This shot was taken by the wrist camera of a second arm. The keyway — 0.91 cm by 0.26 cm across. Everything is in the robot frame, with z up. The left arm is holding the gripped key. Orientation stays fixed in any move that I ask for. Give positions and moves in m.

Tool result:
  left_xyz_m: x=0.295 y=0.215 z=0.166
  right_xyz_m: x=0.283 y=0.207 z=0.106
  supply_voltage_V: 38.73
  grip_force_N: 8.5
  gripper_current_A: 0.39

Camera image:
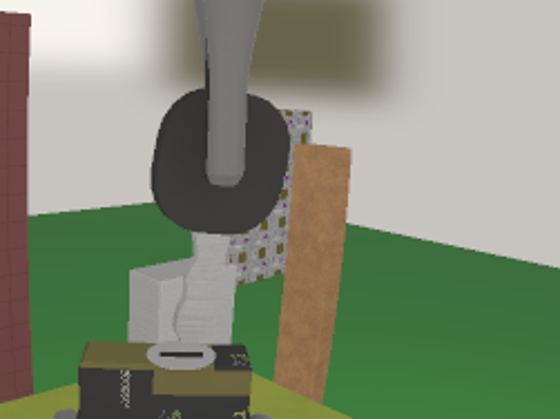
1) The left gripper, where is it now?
x=0.295 y=0.215 z=0.166
